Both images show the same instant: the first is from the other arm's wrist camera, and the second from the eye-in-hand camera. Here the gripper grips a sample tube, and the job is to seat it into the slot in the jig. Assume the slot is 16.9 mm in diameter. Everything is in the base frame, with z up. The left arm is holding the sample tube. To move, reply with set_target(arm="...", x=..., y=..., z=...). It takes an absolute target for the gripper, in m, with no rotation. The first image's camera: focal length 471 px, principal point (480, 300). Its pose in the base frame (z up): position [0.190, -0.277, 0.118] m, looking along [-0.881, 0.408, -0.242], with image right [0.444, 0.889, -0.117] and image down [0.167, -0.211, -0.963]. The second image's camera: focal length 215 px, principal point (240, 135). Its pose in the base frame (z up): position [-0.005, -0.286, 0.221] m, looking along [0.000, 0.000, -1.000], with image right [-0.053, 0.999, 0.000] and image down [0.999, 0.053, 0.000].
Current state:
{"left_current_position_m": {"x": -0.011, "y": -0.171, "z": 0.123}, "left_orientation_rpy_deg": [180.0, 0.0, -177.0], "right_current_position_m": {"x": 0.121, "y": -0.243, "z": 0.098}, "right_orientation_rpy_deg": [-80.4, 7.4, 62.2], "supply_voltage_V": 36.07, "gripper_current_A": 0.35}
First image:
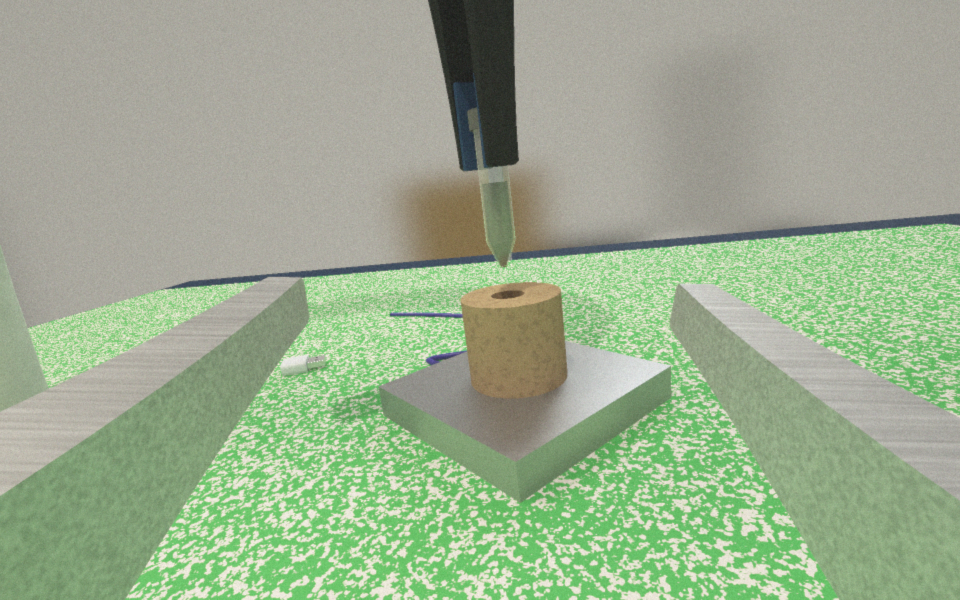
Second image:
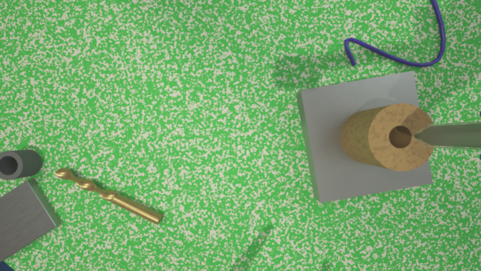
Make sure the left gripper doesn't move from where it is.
set_target(arm="left", x=-0.011, y=-0.171, z=0.123)
